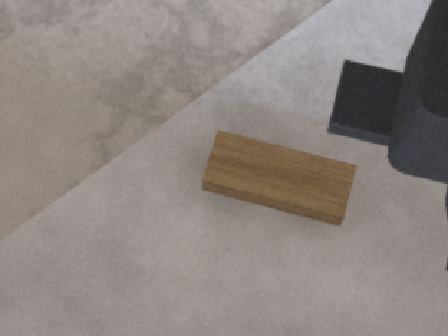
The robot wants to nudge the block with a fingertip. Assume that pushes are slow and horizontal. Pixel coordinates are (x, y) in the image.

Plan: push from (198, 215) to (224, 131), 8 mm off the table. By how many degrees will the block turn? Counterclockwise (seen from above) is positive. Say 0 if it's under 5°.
-46
